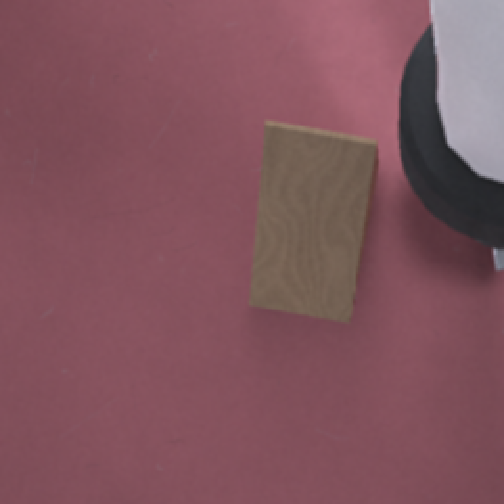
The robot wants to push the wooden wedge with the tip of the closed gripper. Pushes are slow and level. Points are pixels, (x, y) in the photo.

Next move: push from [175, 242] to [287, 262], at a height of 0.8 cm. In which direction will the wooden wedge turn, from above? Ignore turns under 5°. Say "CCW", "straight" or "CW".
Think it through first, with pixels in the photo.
In the photo, it goes mostly right.
The center of mass is at [316, 204].
The push's line passes below the center of mass.
Pushing right, below the center of mass, turns it counterclockwise.
Answer: CCW
